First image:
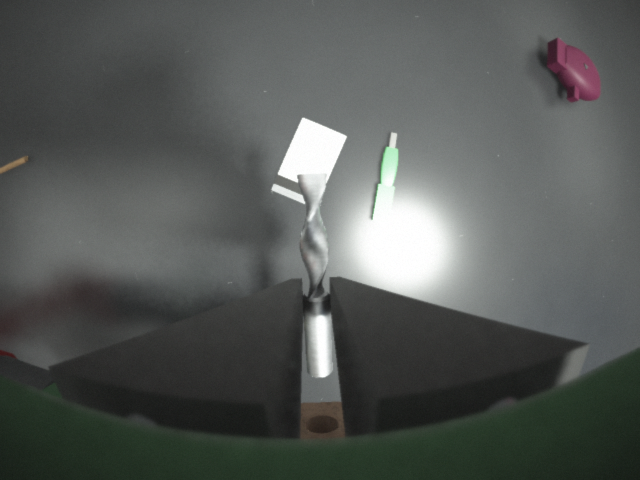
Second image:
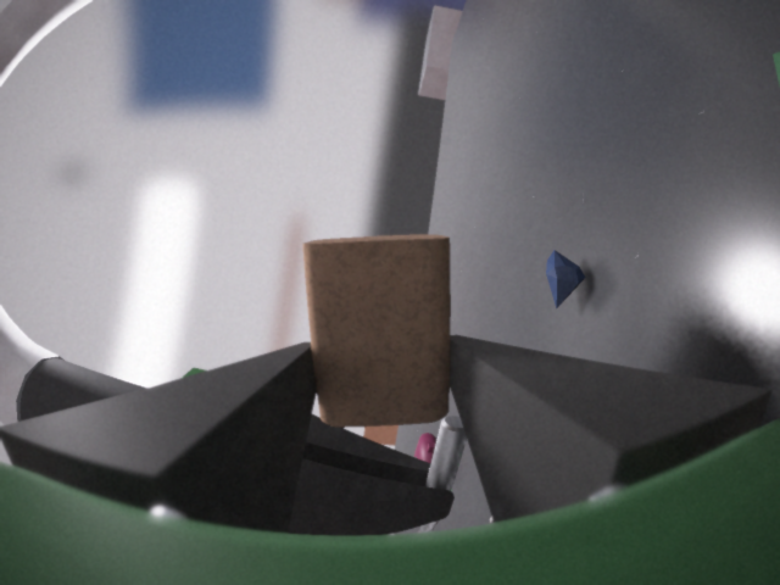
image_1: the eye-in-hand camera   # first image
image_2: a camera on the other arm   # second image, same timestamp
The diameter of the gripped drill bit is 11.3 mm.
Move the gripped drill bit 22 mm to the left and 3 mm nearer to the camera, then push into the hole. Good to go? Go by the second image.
Not yet. Tilt the gripped drill bit's tail end 10° to the right, pivoting on its leading end. Then make that move, and push it straight in.
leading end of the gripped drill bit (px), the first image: (319, 371)
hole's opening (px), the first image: (321, 422)
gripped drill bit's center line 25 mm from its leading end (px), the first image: (317, 322)
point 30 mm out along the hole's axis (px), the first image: (319, 354)
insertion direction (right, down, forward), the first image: [0.04, 1.00, 0.00]
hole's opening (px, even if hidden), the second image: (395, 398)
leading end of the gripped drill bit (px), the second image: (456, 421)
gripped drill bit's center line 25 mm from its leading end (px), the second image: (443, 471)
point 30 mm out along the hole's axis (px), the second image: (397, 463)
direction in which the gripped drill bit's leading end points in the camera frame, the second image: [0.14, -0.97, -0.18]
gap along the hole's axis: 12 mm
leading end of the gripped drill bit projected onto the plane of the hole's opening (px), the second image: (457, 394)
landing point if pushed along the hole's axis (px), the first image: (320, 394)

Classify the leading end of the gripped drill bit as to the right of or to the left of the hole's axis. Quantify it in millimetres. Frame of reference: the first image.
0 mm
